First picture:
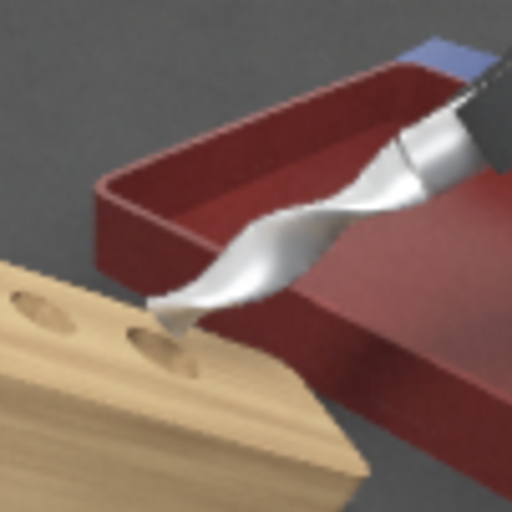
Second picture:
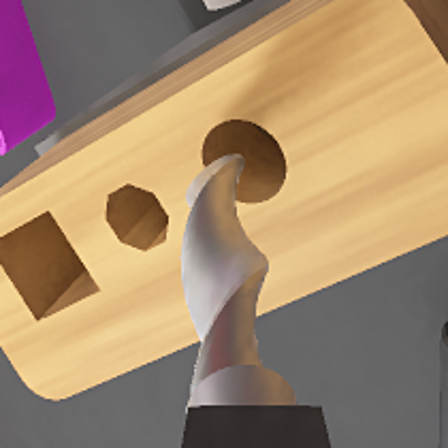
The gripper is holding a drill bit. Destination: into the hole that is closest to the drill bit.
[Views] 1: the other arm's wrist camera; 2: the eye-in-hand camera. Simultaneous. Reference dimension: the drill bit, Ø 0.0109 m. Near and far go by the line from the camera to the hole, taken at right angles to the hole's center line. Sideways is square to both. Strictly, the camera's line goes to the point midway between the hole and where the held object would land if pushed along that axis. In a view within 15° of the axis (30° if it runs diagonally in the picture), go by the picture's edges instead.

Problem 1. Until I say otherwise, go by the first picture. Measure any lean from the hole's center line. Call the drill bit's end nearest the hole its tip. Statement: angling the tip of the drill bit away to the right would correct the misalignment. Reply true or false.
true
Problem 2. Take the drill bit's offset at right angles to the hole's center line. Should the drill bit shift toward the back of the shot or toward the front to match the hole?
Toward the back
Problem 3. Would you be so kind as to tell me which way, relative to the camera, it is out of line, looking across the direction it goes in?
Toward the camera
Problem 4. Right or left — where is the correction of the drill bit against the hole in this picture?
Right
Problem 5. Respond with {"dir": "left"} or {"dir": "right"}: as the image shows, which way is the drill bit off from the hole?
{"dir": "left"}
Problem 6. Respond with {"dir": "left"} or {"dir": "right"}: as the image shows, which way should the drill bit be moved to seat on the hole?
{"dir": "right"}
